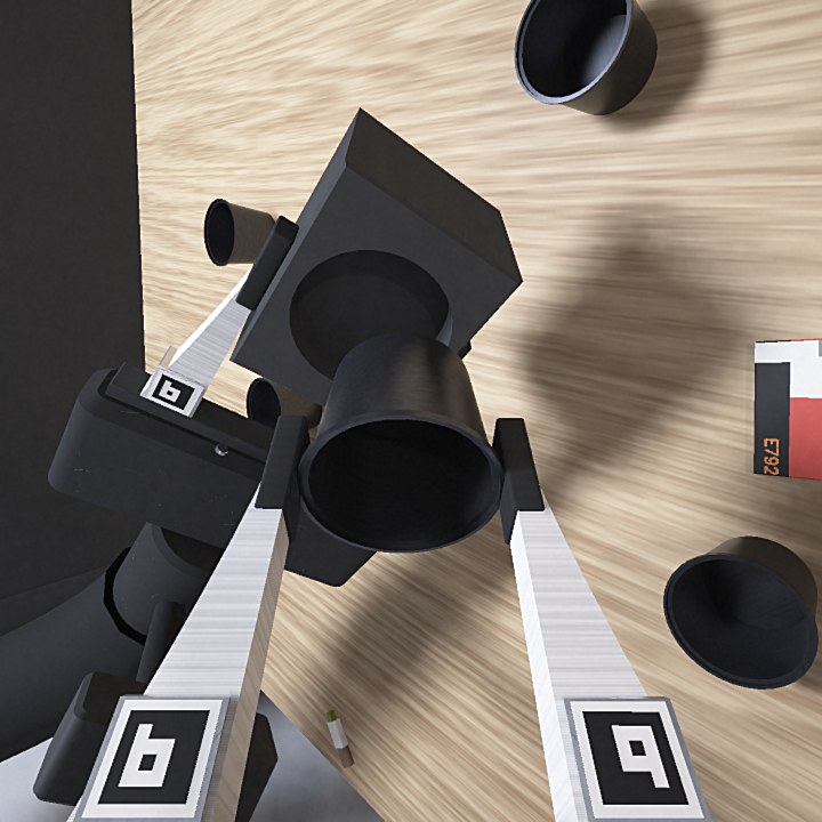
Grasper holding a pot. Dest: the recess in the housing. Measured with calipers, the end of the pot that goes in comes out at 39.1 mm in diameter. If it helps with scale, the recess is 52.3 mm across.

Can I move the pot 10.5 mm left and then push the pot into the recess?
Yes. It's already straight, so go ahead.
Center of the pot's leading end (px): (402, 390)
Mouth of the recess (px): (371, 326)
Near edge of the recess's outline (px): (373, 250)
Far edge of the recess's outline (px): (369, 389)
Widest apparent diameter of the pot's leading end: 136 px
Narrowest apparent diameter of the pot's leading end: 106 px
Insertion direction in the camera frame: [0.00, -0.66, 0.75]
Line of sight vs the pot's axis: 39 degrees
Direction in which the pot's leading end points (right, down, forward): [0.00, -0.66, 0.75]
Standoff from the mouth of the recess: 27.8 mm
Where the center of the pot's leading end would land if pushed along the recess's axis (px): (403, 336)
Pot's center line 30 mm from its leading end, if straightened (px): (401, 466)
